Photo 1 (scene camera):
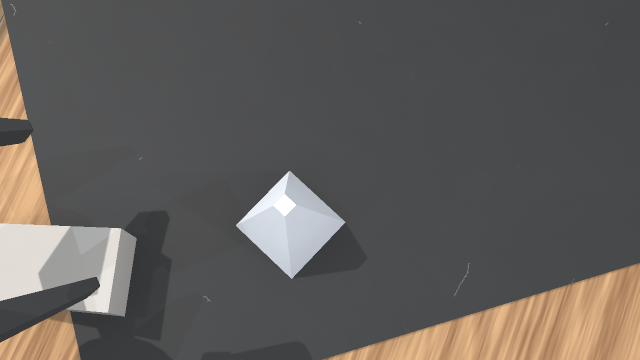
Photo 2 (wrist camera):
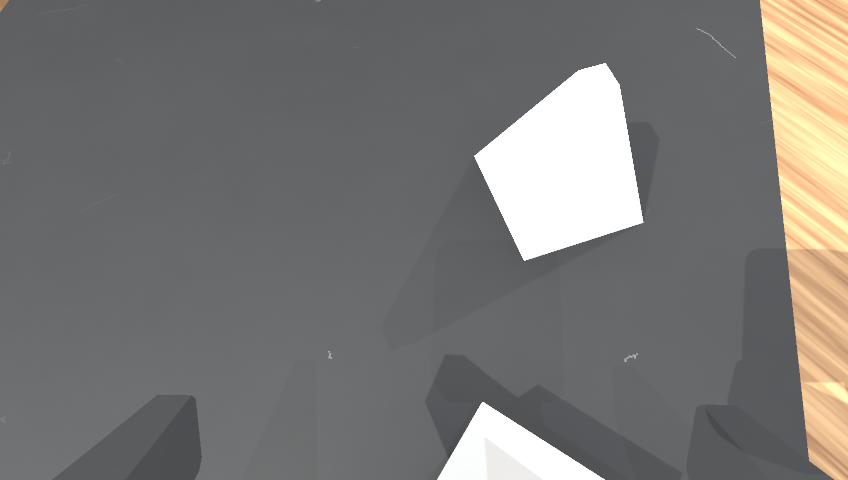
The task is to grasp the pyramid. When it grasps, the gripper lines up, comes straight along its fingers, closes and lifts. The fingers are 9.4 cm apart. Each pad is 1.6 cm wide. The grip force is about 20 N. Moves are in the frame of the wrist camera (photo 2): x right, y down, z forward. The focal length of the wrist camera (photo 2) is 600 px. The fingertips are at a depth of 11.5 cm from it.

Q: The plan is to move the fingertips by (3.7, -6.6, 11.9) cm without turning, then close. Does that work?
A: Yes.

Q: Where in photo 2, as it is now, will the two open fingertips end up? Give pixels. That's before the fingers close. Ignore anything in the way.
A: (407, 163) and (648, 167)

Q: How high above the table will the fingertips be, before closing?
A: 1.8 cm

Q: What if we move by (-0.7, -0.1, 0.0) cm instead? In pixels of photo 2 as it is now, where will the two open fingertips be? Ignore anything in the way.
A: (163, 423) and (655, 431)

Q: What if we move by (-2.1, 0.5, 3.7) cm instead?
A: (168, 401) and (541, 408)
